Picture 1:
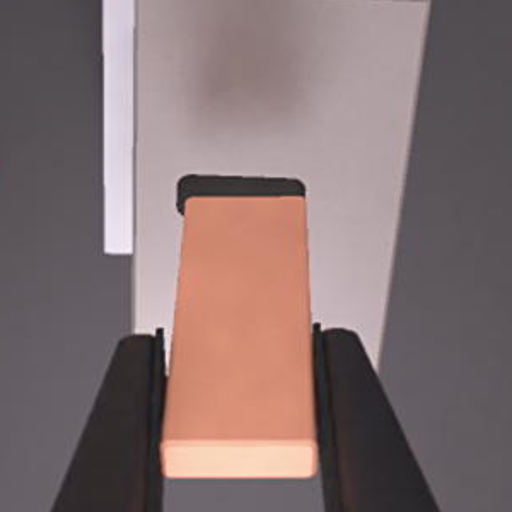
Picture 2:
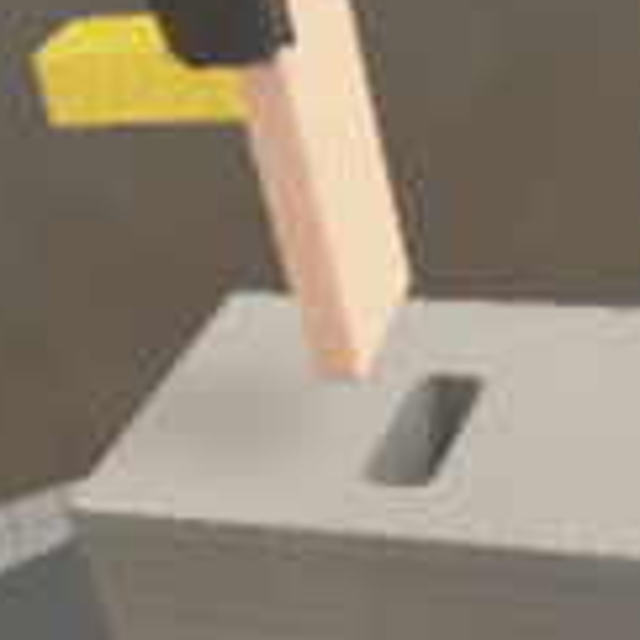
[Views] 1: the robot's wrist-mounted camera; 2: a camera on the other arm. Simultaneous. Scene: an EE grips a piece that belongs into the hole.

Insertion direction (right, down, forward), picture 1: [-0.02, -0.58, 0.82]
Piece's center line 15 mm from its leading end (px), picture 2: [327, 180]
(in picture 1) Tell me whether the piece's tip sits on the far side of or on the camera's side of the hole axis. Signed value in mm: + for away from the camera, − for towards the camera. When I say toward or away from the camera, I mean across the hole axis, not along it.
-4
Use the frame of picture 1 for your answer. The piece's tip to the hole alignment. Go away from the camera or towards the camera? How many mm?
4 mm away
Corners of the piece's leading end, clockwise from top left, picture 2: [366, 284], [406, 283], [361, 376], [318, 377]
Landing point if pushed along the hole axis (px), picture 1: [244, 171]
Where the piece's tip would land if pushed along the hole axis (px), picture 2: [383, 423]
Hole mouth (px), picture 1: [240, 198]
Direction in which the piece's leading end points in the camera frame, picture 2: [0.17, 0.75, 0.64]
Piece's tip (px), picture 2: [363, 329]
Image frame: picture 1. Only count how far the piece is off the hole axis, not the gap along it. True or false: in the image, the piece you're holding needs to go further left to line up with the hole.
True
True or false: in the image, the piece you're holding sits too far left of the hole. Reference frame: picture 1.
False
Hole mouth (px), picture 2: [425, 428]
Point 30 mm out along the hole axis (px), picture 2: [365, 125]
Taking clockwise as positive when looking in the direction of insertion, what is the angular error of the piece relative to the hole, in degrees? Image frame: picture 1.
-4°
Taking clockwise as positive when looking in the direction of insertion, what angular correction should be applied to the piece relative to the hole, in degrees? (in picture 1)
4°
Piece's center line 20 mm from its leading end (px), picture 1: [243, 300]
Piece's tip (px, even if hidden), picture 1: [246, 211]
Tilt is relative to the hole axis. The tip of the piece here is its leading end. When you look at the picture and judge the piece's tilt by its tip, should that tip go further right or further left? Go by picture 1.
The tip should go further left.
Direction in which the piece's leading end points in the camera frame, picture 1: [0.01, -0.57, 0.82]
